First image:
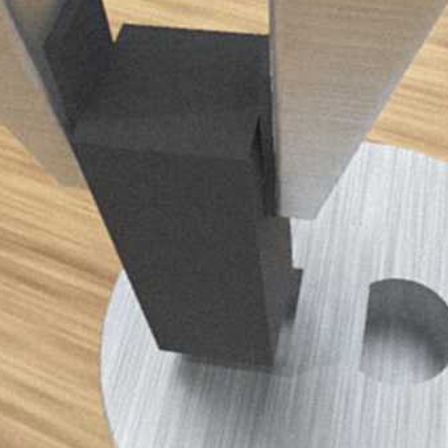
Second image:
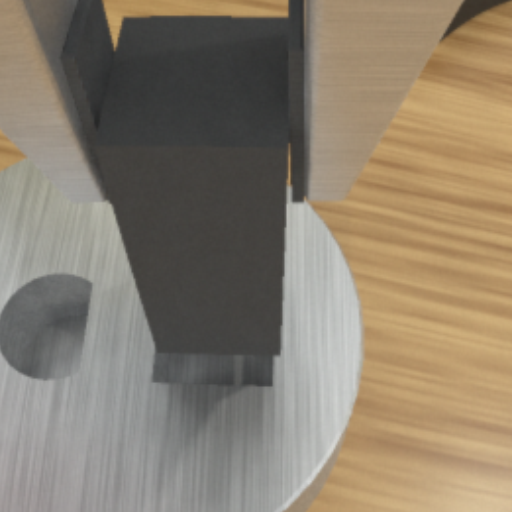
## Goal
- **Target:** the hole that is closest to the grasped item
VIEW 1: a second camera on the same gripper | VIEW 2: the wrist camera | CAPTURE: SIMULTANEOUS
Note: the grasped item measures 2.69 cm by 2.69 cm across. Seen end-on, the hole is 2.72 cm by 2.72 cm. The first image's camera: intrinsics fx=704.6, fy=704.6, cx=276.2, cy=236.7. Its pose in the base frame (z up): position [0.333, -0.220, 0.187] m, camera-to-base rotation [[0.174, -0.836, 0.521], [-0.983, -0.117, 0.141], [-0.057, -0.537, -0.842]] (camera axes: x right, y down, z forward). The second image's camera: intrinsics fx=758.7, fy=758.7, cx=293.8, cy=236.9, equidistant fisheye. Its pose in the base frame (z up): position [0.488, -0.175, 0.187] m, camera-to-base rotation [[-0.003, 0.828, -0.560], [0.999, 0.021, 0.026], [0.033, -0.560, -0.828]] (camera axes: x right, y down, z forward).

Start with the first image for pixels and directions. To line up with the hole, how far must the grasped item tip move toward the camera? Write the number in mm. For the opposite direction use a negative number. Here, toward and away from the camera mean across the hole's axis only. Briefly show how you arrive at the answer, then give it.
The first image: tip at (228, 307), hole at (241, 308)
The second image: tip at (221, 299), hole at (215, 330)
Let g be the gap along the axis, d the offset away from the first image's camera, and s the offset to the right in the first image
s ≈ -3.1 mm
In the first image it looks 1.1 mm out along the axis: 0.46 g + 0.89 d + 0.02 s = 1.1
In the second image it looks 6.7 mm out along the axis: 0.46 g - 0.86 d - 0.22 s = 6.7
Solving: g = 7.9 mm, d = -2.8 mm
So: -2.8
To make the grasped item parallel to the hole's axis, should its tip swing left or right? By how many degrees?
Right, 1 degree
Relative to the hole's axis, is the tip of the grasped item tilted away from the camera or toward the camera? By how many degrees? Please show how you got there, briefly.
Tip at (228, 307)
50 mm back along its center line: (198, 172)
If it were straight, that would be at (196, 180)
The difference has a component of 6.6 px away from the camera
At about 4.39 px/mm, that's 6.6 / 4.39 = 1.5 mm
Its tail end leans asin(1.5 / 50) = 2° that way, so its tip points toward the camera
So: Toward, 2 degrees
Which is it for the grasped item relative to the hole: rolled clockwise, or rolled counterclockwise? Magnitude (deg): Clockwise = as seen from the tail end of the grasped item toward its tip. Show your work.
Across its tip, its midline runs from (173, 299) to (283, 314)
Matched to the hole, that would run from (173, 299) to (283, 314)
So it's rolled about 0°
So: 0 degrees
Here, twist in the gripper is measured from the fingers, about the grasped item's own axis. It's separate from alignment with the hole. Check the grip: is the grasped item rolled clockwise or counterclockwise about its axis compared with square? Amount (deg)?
0 degrees
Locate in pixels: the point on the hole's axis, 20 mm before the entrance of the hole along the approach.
(233, 268)
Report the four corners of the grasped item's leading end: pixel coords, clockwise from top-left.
(187, 253), (293, 266), (273, 367), (158, 350)
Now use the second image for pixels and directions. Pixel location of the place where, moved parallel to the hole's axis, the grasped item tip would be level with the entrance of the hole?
(223, 316)
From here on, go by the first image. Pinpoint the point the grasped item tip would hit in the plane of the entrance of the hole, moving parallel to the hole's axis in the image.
(231, 321)
